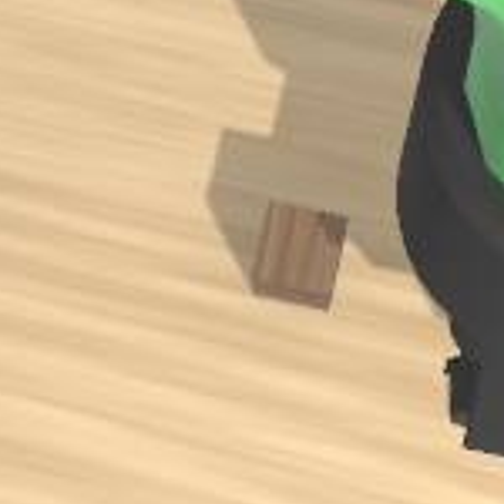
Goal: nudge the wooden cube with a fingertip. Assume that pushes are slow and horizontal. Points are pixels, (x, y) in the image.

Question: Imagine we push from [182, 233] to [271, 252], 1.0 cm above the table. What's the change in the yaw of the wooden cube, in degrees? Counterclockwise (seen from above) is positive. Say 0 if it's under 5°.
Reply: 0
